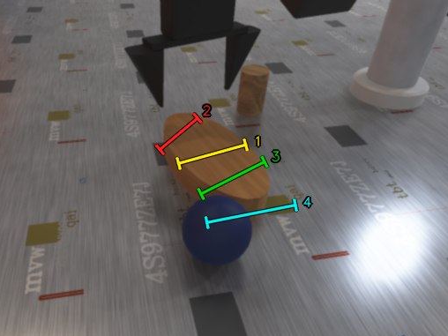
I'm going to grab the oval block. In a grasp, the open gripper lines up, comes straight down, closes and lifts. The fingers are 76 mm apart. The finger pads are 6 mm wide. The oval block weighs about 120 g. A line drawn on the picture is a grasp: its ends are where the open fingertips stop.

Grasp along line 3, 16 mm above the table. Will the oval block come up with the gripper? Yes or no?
Yes
